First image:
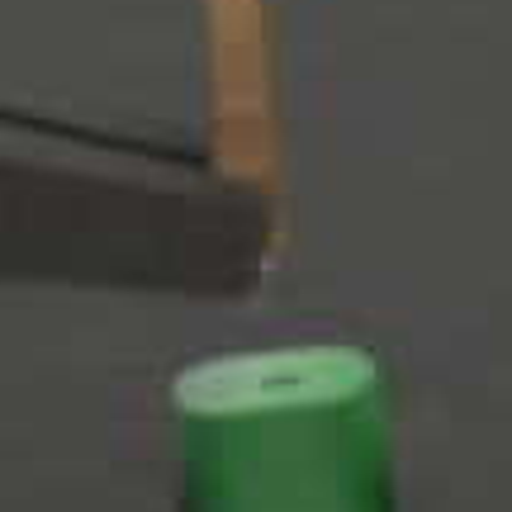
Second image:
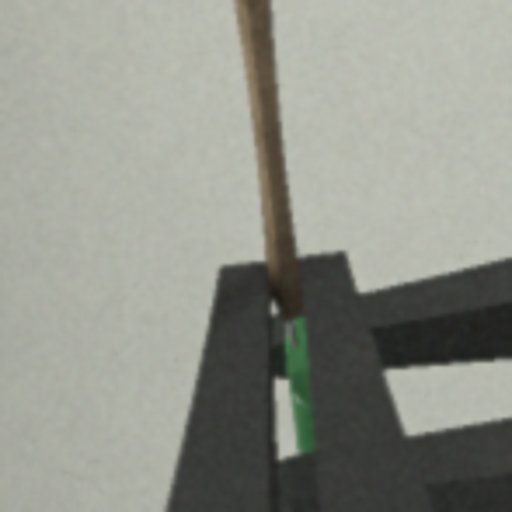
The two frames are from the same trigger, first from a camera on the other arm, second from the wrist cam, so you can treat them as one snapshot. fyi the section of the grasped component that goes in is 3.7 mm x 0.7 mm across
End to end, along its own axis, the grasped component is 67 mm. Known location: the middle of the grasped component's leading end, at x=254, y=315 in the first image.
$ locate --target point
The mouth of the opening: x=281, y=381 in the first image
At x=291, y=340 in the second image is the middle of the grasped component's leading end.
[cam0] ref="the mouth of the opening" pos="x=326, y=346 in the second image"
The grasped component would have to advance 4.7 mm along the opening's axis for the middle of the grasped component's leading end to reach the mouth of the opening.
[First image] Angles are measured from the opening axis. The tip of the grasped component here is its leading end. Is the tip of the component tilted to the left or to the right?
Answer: The tip is tilted to the left.
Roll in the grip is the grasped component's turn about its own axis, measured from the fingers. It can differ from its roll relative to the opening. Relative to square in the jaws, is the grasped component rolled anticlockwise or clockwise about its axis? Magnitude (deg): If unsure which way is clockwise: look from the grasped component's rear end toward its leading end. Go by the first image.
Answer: Can't tell exactly from this view: somewhere between 7° clockwise and 26° anticlockwise. I'd look again from closer, or from another side.
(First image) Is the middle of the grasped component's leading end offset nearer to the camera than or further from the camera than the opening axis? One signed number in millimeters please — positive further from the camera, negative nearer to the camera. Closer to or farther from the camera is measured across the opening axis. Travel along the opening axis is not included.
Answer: 5.0
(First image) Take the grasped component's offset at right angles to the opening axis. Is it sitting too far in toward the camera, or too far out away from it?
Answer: Too far out away from it
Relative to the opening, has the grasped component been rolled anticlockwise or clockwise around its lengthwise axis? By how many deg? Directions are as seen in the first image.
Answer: Can't tell exactly from this view: probably between 11° anticlockwise and 44° anticlockwise. I'd look again from closer, or from another side.
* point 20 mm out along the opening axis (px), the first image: x=261, y=187
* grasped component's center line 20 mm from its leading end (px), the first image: x=239, y=124
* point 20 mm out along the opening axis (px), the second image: x=316, y=249
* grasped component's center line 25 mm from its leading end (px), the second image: x=276, y=209
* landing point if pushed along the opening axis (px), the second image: x=294, y=361
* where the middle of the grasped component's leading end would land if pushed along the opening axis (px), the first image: x=259, y=359
